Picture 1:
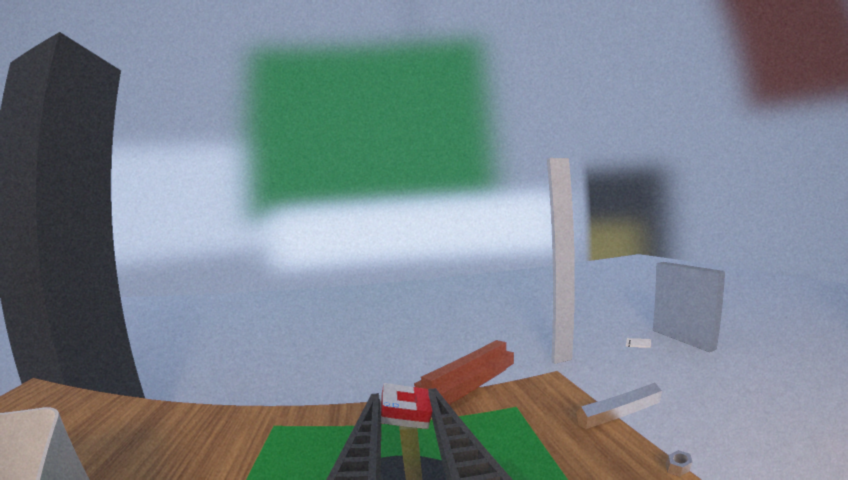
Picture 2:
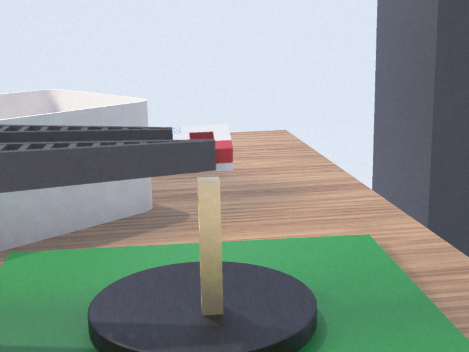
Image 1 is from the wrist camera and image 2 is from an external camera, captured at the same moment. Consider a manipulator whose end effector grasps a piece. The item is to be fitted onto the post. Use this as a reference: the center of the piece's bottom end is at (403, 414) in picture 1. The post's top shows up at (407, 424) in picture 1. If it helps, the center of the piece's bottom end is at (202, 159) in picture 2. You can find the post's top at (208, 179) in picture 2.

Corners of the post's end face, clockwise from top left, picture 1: (398, 420), (415, 418), (417, 428), (399, 429)
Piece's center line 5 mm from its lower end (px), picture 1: (405, 405)
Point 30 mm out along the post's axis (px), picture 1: (402, 369)
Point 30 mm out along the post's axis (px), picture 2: (206, 101)
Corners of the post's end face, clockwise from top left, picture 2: (197, 177), (218, 176), (220, 181), (198, 182)
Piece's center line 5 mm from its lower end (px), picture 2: (202, 148)
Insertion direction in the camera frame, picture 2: [0.02, 0.97, 0.23]
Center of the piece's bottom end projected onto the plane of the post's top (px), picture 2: (203, 178)
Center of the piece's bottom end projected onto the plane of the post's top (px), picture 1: (404, 426)
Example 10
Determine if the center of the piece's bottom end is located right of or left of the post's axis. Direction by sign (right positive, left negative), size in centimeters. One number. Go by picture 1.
-0.2
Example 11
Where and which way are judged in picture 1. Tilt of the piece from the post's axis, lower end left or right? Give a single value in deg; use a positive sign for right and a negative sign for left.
-15
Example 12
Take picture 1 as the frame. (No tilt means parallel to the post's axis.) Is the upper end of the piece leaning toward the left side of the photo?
No
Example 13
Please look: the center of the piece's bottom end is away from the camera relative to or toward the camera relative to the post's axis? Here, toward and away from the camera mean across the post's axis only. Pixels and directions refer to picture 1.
Toward
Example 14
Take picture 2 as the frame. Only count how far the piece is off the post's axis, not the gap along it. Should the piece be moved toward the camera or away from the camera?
toward the camera
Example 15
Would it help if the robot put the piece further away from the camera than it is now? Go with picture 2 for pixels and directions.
No
